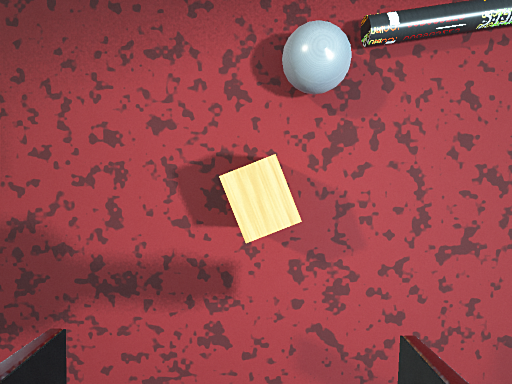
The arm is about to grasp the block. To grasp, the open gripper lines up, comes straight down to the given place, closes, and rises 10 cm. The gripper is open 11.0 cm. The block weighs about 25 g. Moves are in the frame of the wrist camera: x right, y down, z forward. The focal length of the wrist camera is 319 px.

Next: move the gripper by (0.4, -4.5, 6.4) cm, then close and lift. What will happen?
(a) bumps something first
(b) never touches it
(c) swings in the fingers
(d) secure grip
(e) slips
d

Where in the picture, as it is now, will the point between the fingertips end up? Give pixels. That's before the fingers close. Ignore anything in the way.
(249, 214)
